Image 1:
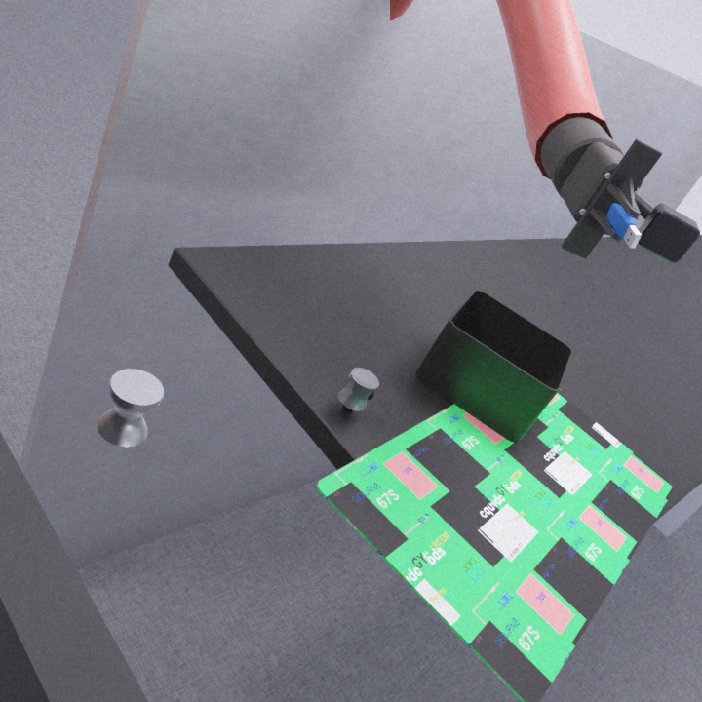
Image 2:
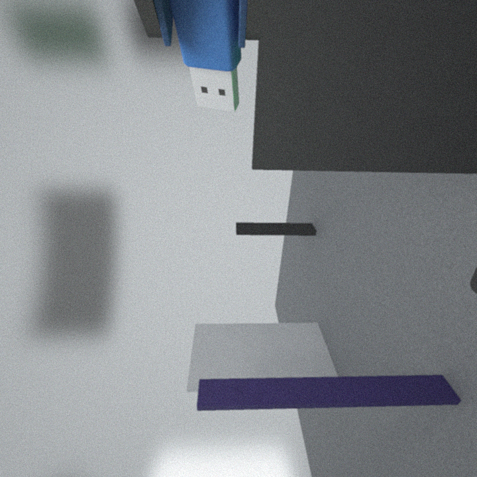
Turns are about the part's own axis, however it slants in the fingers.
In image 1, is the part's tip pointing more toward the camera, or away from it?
toward
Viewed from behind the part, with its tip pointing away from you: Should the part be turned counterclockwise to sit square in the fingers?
yes
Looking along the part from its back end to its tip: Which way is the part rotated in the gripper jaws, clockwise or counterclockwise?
clockwise
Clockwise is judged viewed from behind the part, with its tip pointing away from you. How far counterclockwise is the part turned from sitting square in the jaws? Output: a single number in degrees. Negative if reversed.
-19
